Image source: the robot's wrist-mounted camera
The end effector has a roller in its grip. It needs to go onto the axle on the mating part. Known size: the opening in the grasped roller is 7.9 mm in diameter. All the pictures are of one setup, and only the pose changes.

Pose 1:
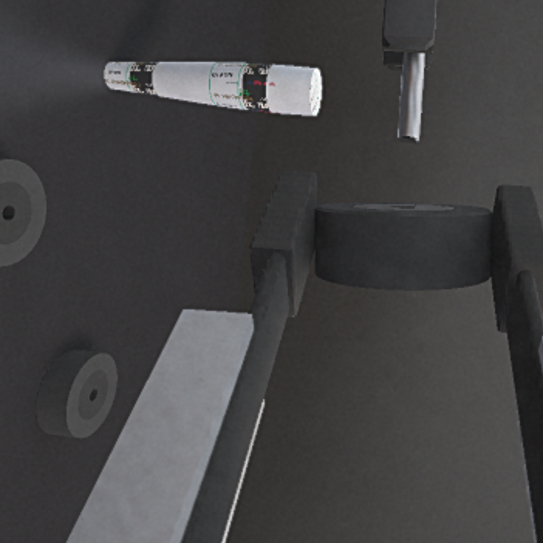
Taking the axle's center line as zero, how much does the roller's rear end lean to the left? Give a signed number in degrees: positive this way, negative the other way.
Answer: -3

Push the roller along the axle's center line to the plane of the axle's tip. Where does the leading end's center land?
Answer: (408,139)

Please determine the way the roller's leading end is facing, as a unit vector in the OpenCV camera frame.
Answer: [0.02, -1.00, -0.09]

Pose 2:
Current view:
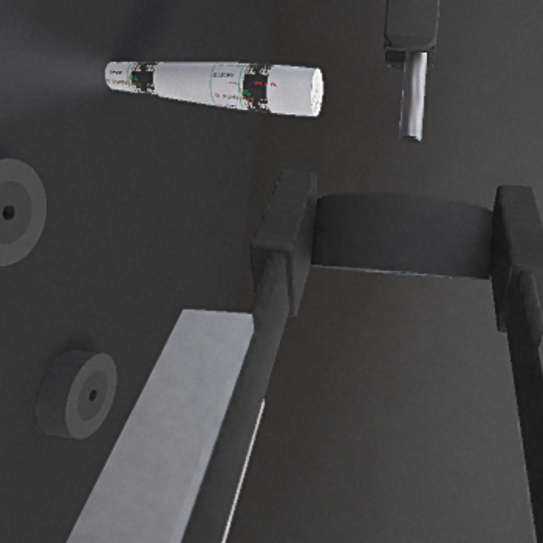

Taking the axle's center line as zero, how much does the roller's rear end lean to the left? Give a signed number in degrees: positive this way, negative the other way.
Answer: 0

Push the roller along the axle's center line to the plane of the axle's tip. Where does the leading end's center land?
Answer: (409,139)

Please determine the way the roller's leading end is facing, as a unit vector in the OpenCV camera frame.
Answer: [0.08, -0.99, 0.11]

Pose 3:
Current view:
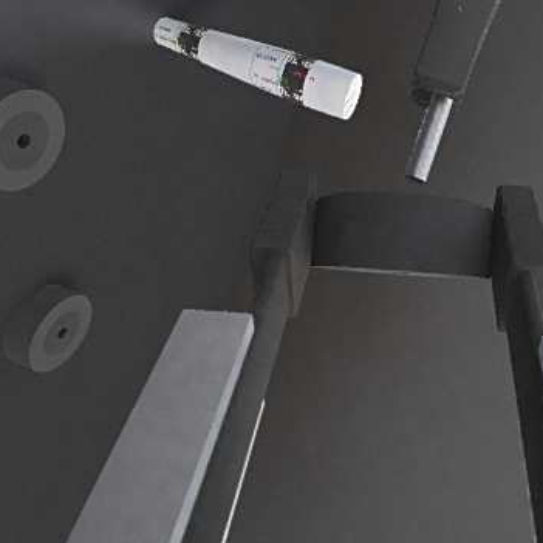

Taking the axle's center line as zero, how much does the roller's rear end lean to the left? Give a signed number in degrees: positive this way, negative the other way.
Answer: -15

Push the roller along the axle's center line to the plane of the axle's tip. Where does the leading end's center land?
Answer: (413,180)

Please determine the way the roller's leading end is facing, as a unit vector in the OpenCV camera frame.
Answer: [0.07, -0.99, 0.11]

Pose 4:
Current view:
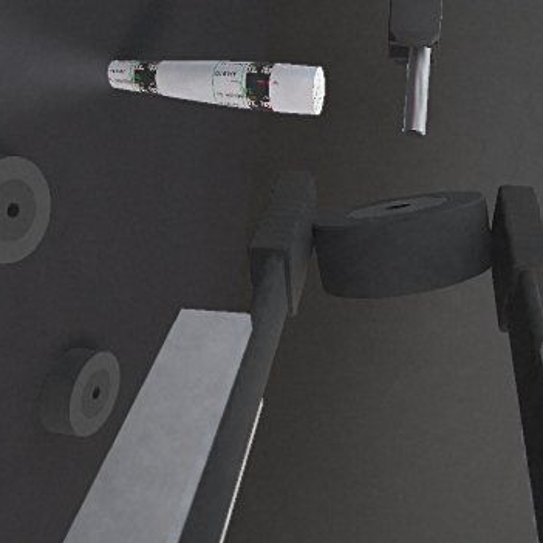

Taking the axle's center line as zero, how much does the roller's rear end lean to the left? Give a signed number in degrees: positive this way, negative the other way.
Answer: -13

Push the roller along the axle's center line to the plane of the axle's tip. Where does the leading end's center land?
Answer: (402,132)

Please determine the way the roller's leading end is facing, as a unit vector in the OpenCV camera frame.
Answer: [-0.16, -0.97, -0.15]

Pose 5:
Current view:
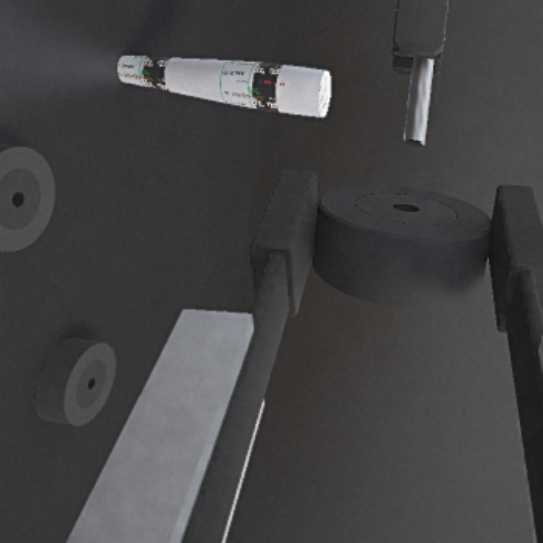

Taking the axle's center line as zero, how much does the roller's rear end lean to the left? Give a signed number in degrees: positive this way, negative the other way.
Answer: 2

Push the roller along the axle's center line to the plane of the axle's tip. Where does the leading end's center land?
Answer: (414,139)

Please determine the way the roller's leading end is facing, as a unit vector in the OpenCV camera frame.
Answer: [0.13, -0.94, -0.31]

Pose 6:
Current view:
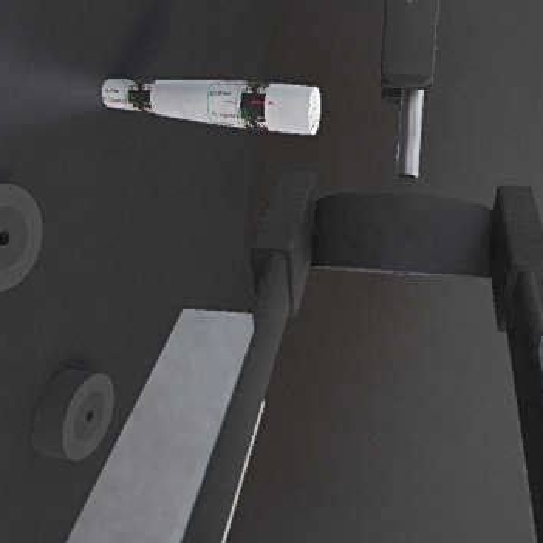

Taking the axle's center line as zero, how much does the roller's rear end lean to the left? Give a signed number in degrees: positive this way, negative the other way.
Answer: 0

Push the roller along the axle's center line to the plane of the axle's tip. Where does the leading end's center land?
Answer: (406,178)

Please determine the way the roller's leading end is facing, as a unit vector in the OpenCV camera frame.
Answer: [0.07, -0.99, 0.11]

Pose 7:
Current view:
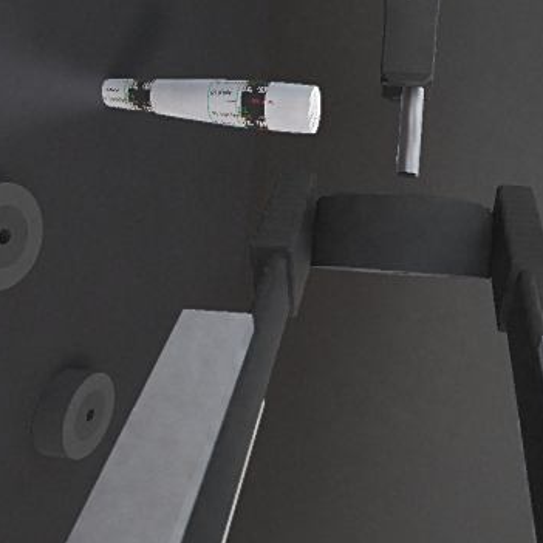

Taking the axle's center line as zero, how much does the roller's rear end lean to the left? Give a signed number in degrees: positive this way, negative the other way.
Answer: 0

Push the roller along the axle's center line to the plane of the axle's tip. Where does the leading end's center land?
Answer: (407,176)

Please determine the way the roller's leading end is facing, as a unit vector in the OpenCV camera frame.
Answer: [0.07, -0.99, 0.11]

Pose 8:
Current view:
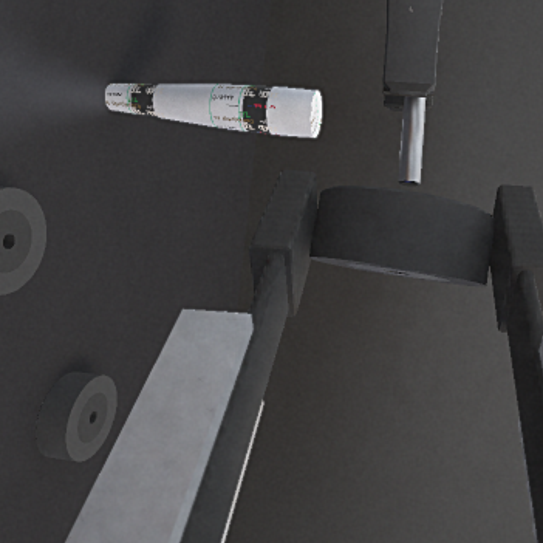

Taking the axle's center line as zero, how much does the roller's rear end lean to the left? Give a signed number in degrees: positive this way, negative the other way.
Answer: 5

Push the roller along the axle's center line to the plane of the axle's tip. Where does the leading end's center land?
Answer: (409,183)

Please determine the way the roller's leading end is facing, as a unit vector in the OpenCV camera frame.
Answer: [0.16, -0.98, 0.13]
